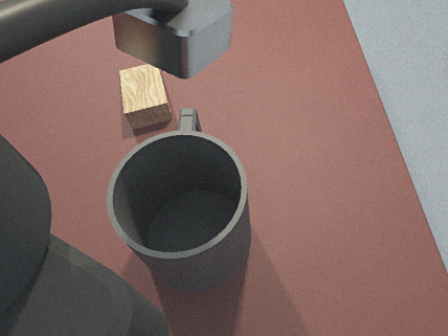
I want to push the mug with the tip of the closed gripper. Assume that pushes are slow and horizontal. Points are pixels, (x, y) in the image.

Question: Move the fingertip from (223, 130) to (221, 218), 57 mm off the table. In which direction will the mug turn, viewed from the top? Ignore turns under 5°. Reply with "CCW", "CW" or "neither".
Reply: CW
